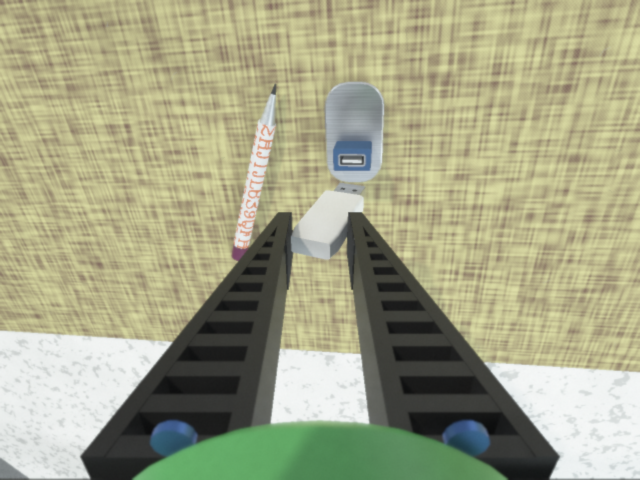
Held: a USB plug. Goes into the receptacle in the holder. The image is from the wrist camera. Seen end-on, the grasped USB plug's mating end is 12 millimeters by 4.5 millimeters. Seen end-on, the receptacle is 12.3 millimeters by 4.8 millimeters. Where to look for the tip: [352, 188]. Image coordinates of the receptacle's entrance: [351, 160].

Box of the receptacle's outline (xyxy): [339, 155, 363, 164]
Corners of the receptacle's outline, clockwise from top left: [339, 155], [363, 155], [363, 164], [339, 164]
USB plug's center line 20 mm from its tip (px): [337, 209]
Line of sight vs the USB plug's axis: 30 degrees
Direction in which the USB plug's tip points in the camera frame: [0.36, -0.51, 0.78]
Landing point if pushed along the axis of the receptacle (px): [357, 164]
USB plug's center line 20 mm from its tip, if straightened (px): [348, 208]
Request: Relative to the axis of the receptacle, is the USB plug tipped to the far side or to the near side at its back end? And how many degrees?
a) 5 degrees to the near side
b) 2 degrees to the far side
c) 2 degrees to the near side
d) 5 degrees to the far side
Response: d
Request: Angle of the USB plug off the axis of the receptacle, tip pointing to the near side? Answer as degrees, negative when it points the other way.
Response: 5
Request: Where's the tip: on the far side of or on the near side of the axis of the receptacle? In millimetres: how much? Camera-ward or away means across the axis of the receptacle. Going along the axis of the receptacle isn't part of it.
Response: 2 mm to the far side
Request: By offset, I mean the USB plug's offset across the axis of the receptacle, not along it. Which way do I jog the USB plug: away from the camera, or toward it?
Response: toward
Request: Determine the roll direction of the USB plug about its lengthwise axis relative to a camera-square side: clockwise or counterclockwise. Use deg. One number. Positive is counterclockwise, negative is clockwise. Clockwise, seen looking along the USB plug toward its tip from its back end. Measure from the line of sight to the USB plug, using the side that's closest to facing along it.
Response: 31
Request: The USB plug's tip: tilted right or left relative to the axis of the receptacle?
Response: Right
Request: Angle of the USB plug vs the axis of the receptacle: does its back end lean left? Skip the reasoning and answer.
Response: Yes
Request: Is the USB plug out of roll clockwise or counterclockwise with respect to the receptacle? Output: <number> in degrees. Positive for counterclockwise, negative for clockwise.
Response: -2
